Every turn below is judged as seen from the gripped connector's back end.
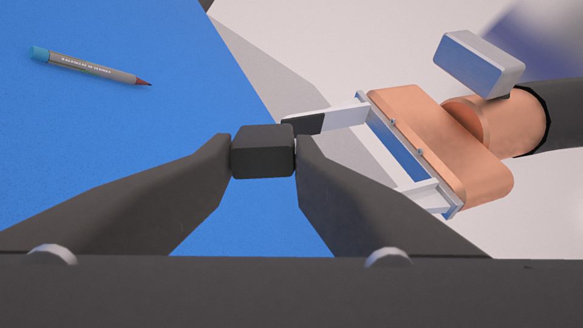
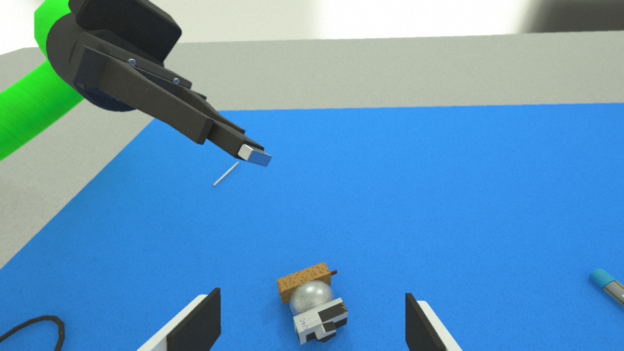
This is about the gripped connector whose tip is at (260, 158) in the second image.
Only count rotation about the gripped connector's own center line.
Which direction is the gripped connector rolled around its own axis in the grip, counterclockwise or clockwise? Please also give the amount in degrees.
4° counterclockwise
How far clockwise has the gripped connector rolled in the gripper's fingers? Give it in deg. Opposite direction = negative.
-4
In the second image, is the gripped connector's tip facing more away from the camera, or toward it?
toward
